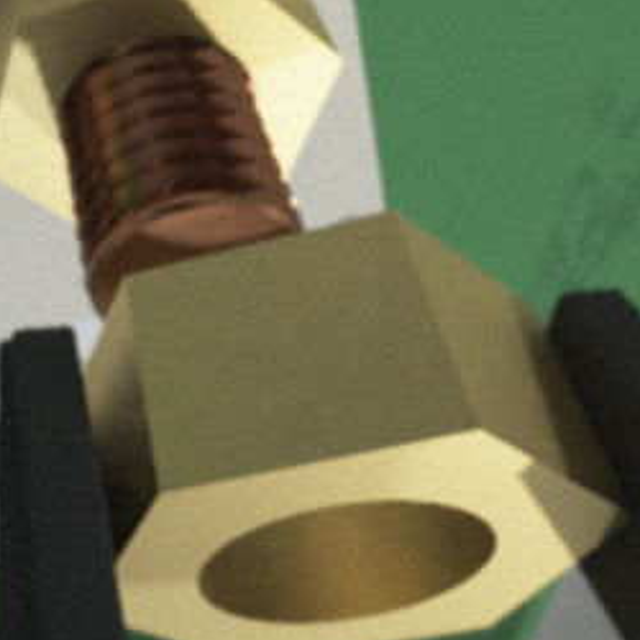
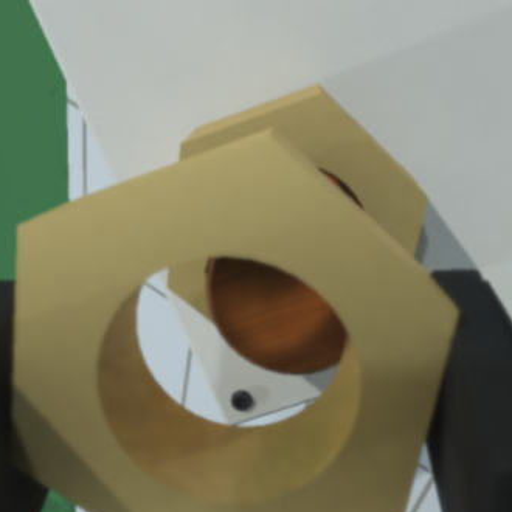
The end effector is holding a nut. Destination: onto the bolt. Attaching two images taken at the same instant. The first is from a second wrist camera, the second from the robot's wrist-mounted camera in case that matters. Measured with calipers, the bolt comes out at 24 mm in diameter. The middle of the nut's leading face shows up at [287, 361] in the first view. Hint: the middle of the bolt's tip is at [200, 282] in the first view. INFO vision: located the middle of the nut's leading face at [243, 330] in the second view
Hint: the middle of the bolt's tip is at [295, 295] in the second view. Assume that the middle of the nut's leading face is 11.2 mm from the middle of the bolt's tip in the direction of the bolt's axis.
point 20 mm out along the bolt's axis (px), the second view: [294, 351]
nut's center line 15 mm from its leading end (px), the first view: [327, 507]

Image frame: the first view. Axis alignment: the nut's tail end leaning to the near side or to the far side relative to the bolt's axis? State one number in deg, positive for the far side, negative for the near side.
+4

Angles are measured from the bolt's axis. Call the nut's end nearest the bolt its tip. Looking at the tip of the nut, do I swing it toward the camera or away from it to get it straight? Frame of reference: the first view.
Away
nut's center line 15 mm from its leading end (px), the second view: [234, 370]
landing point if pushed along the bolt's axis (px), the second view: [248, 300]

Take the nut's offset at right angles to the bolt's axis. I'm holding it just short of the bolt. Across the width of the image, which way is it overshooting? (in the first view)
To the right.
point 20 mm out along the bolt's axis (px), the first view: [243, 447]

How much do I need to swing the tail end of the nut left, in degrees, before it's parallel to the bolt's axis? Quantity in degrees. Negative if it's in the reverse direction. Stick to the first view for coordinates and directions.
-2

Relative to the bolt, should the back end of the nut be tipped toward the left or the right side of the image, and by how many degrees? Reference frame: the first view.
Toward the right side, 2 degrees
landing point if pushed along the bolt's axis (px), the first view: [260, 275]
